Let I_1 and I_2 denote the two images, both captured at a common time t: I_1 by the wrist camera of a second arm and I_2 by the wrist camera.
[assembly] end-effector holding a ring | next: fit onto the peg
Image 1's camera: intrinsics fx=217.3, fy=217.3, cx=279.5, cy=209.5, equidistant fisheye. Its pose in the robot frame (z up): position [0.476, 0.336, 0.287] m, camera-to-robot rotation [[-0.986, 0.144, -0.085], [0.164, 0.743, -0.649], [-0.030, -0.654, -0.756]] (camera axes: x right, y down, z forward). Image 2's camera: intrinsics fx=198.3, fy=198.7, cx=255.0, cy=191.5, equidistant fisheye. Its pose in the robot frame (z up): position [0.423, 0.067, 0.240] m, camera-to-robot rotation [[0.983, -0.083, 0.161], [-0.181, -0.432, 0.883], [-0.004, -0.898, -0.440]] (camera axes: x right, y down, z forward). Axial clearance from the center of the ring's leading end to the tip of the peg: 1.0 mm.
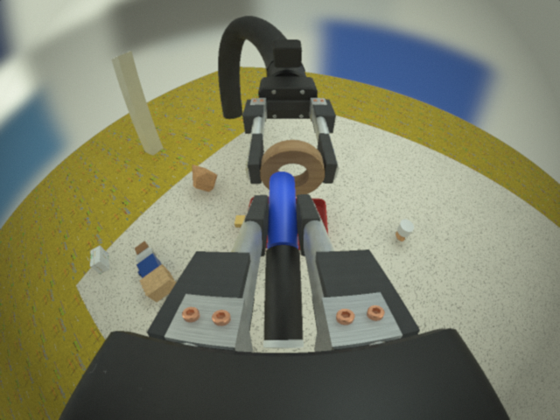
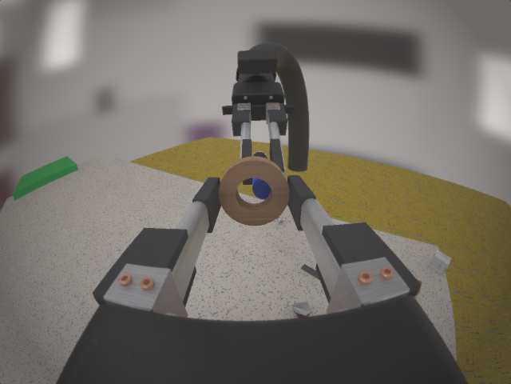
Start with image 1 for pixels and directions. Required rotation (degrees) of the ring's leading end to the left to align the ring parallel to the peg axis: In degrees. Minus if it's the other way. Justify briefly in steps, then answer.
Leading end at (292, 176)
10 mm back along its center line: (292, 167)
If it were straight, that would be at (292, 167)
The difference has a component of 0.2 px to the right
At about 1.21 px/mm, that's 0.2 / 1.21 = 0.2 mm
Its back end leans asin(0.2 / 10) = 1° that way, so its leading end points to the left
Final answer: -1
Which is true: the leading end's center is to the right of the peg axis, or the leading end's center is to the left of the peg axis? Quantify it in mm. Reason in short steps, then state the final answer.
Leading end at (292, 176), peg at (282, 178)
Gap along the axis ≈ 1.0 mm
Pushed straight on, it lands at (292, 177)
Its miss has a component of 10.5 px to the right
Scale that way ≈ 1.26 px/mm
Offset = 10.5 / 1.26 = 8.3 mm
Final answer: 8.3 mm right
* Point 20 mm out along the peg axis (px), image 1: (281, 161)
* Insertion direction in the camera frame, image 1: [0.00, 0.81, -0.58]
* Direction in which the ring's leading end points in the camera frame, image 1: [-0.02, 0.80, -0.60]
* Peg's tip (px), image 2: (264, 189)
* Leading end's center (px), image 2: (254, 188)
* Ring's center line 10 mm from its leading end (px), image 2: (254, 193)
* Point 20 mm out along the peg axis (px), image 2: (266, 199)
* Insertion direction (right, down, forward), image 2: [-0.02, -0.36, 0.93]
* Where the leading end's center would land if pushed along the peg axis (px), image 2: (254, 187)
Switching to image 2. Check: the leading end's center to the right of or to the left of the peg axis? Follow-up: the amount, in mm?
8.2 mm left
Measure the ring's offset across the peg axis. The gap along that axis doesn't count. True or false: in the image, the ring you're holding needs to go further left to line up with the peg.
False
